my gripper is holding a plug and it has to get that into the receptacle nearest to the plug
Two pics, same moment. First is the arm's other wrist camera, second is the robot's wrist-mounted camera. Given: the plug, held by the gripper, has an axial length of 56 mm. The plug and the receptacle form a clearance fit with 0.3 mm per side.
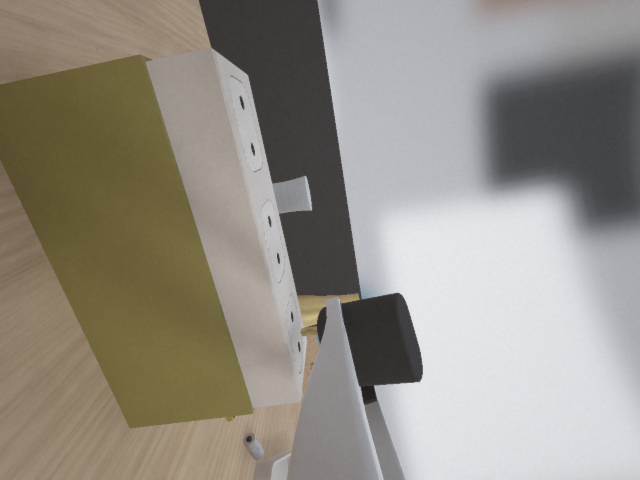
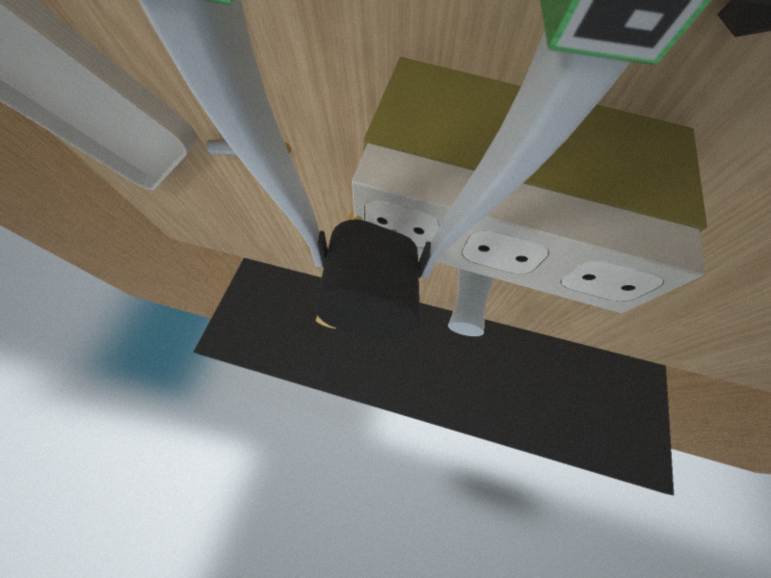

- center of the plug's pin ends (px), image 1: (306, 349)
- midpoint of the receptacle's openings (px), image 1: (295, 332)
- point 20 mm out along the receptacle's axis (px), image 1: (332, 327)
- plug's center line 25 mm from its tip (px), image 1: (349, 343)
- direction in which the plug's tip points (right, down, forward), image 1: [-0.87, 0.26, 0.41]
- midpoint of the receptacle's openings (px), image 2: (400, 225)
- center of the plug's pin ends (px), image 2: (376, 225)
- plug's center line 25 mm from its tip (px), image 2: (373, 261)
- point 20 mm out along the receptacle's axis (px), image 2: (389, 259)
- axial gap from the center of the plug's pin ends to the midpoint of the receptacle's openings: 4.0 mm
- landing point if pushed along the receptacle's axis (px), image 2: (379, 219)
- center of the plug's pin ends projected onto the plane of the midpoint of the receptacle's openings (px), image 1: (299, 350)
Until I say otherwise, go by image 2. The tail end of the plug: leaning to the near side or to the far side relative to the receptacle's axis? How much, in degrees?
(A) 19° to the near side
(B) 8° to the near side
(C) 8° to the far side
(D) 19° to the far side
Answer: A
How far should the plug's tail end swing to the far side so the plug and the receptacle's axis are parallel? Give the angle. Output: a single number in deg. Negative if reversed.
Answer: +19
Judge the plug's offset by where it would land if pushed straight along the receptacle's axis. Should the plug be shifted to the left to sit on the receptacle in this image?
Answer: No
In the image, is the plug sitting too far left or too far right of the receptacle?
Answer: Left
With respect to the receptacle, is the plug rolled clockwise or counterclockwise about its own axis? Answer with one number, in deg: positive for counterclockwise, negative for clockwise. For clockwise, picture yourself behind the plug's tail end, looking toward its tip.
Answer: -18
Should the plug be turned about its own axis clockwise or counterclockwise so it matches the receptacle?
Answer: counterclockwise
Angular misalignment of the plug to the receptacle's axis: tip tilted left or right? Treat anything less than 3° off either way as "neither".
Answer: left
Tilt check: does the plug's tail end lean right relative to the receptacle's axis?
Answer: yes
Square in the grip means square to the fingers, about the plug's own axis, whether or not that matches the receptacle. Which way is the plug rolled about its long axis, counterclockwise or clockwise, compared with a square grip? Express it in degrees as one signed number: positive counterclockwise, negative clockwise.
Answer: -18
